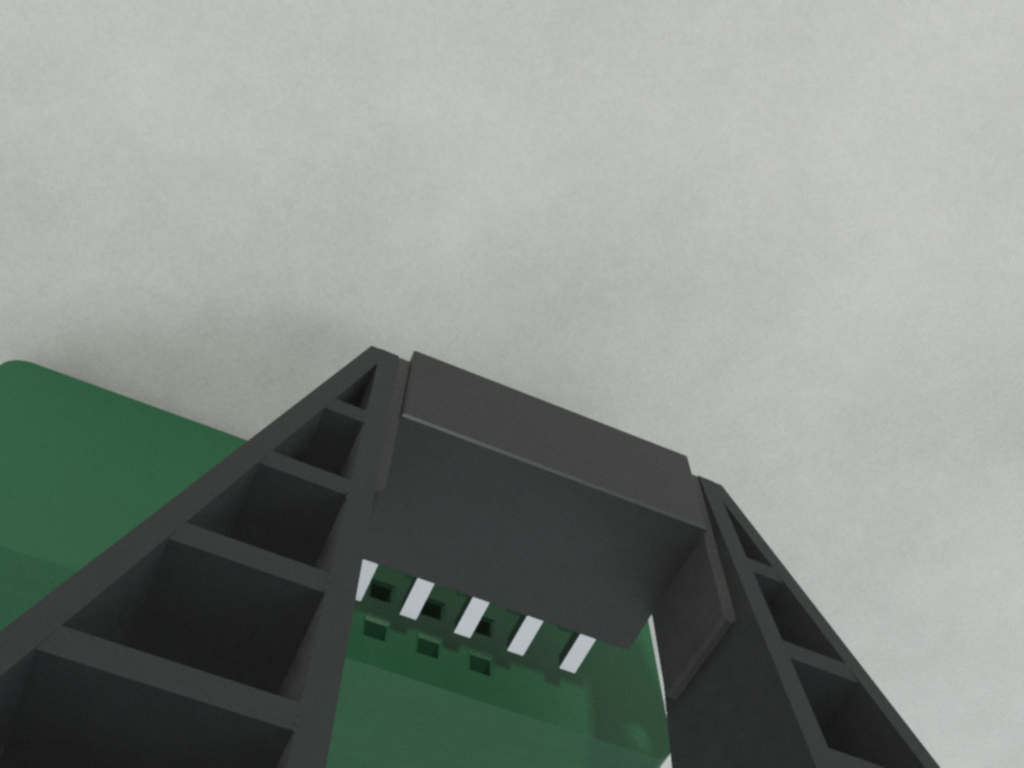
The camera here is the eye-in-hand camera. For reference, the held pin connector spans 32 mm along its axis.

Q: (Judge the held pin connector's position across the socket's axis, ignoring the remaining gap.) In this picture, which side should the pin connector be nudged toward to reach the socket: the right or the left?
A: It should be nudged toward the left.
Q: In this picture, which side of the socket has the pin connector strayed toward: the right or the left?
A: It has strayed toward the right.
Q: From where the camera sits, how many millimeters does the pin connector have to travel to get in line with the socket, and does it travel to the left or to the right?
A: 10.7 mm, to the left
